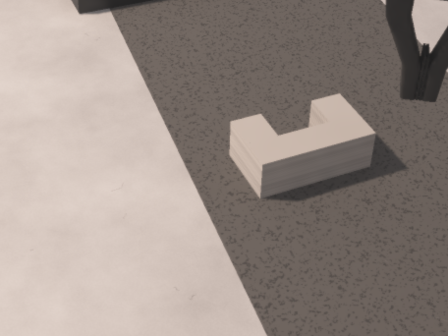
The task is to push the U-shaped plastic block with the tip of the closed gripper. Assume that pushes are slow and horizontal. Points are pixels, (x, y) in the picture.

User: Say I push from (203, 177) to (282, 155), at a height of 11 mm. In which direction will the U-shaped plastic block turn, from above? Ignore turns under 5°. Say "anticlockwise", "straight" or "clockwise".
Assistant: straight
